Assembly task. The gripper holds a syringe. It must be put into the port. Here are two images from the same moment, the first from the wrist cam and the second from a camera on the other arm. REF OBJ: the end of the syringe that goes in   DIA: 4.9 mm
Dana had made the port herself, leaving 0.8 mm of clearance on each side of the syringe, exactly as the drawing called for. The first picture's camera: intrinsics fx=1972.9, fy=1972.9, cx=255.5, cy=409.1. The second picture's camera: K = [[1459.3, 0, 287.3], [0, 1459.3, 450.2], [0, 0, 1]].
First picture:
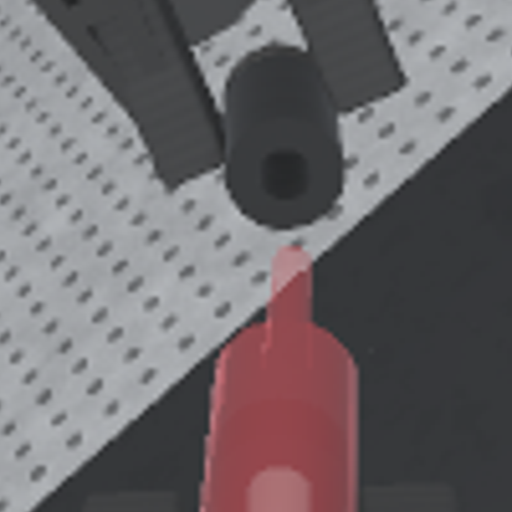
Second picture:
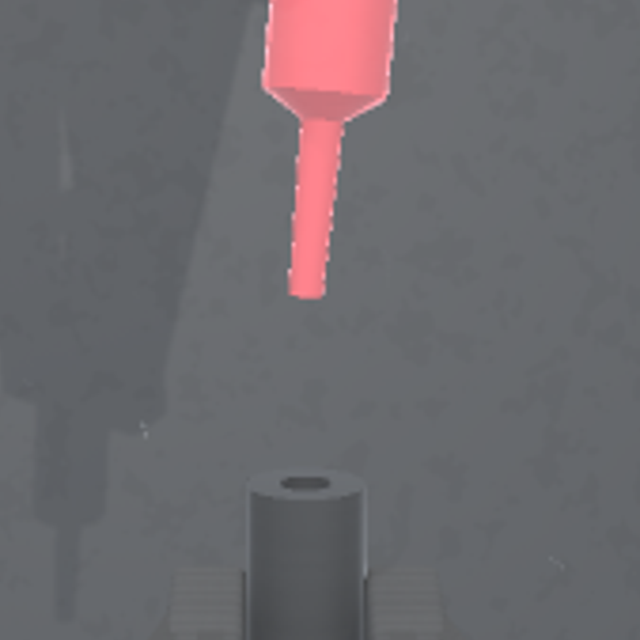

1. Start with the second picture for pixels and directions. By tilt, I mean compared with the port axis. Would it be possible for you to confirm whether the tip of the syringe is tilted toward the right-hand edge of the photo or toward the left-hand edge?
It is tilted toward the left-hand edge.
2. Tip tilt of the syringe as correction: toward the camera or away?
As correction, the tip should be tilted 2.9° away from the camera.
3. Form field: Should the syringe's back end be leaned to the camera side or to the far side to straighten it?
The back end should be leaned 2.9° to the camera side.
